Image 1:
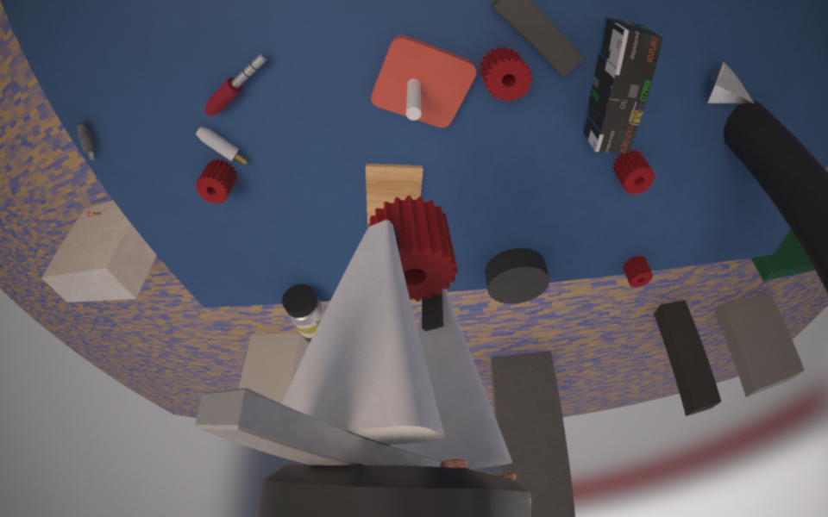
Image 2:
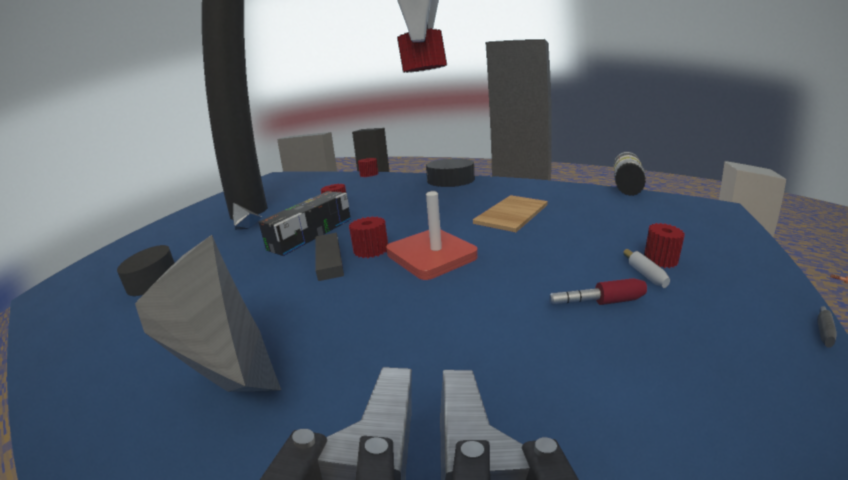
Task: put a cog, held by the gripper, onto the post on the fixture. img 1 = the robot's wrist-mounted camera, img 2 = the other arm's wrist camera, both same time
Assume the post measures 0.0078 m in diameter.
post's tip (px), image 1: (413, 114)
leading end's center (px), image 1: (407, 225)
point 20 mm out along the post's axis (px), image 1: (413, 133)
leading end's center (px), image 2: (425, 68)
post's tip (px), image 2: (431, 192)
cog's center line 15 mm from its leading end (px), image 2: (421, 45)
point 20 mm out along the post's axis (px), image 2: (429, 163)
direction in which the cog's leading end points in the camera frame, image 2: [0.16, 0.92, 0.36]
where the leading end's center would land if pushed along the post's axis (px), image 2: (435, 192)
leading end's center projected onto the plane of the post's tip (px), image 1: (410, 116)
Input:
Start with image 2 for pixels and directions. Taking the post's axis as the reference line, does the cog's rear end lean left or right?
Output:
left
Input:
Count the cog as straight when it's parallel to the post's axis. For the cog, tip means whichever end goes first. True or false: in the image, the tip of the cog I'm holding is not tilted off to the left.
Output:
True
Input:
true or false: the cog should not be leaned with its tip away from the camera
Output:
false
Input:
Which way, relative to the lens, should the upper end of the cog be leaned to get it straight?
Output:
Toward the lens
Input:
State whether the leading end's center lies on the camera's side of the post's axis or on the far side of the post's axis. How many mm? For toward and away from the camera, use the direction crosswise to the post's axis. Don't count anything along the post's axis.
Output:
0 mm
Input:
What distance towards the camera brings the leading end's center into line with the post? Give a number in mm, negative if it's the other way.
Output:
0
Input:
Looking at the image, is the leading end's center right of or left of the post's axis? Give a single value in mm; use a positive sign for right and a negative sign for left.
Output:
2
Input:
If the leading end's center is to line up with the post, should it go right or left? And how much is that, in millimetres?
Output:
left, 2 mm
